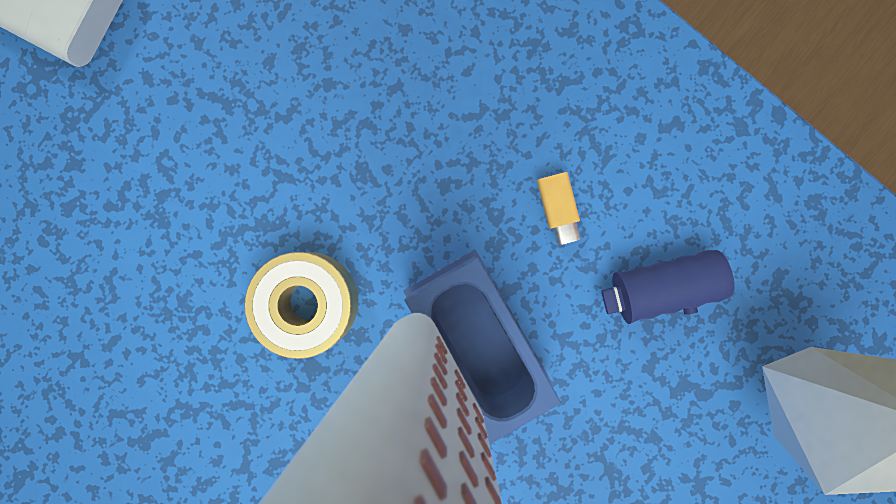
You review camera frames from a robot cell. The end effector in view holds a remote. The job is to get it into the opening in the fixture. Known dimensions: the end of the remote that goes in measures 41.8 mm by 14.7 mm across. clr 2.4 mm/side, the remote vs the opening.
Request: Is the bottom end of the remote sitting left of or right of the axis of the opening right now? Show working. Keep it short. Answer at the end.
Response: Tip at [436, 377], opening at [483, 351]
Gap along the axis ≈ 11.9 mm
Pushed straight in, it lands at [437, 369]
Its miss has a component of 45.9 px left
Scale that way ≈ 3.07 px/mm
Offset = 45.9 / 3.07 = 15.0 mm
So: left
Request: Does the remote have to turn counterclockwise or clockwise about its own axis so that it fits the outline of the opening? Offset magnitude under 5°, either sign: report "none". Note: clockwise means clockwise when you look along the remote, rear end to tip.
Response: none
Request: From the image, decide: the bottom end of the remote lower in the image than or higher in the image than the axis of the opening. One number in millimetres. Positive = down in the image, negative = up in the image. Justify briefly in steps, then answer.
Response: Tip at [436, 377], opening at [483, 351]
Gap along the axis ≈ 11.9 mm
Pushed straight in, it lands at [437, 369]
Its miss has a component of 17.5 px down in the image
Scale that way ≈ 3.07 px/mm
Offset = 17.5 / 3.07 = 5.7 mm
So: 5.7
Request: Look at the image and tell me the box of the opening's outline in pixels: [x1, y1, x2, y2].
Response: [431, 284, 535, 419]
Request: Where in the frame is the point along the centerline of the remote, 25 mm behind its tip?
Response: [434, 400]
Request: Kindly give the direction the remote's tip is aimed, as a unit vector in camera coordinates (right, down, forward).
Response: [0.00, 0.00, 1.00]
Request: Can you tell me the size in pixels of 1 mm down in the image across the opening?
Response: 3.1
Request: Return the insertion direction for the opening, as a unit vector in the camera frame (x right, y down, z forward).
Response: [0.00, 0.00, 1.00]
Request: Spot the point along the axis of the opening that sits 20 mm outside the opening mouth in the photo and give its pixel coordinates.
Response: [487, 364]
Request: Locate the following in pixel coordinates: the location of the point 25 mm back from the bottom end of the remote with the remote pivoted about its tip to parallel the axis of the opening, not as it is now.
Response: [434, 400]
